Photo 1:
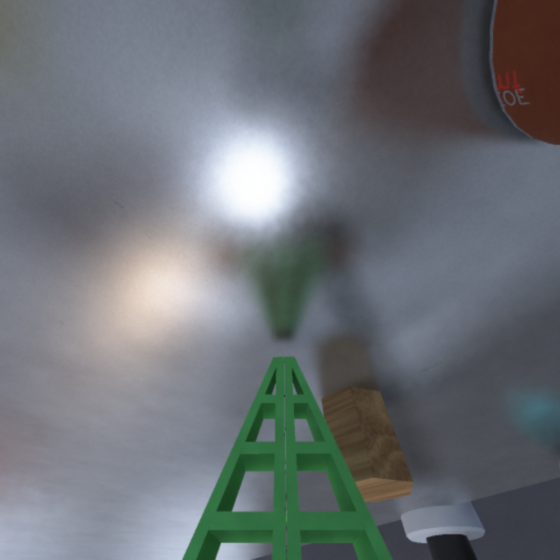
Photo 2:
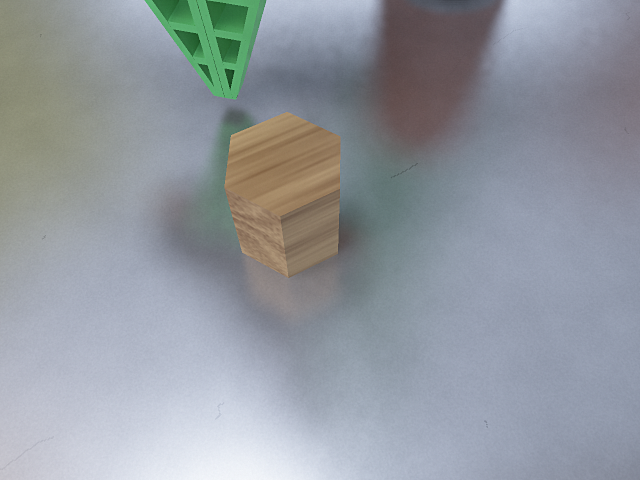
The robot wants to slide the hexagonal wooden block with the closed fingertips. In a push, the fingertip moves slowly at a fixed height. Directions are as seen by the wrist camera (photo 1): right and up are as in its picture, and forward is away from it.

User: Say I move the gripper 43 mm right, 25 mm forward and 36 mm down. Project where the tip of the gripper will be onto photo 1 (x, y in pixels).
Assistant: (360, 411)

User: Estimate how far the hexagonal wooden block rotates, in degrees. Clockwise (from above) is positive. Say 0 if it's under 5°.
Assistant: 43

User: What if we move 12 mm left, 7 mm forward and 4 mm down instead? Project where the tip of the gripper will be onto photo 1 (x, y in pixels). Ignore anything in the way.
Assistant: (260, 366)
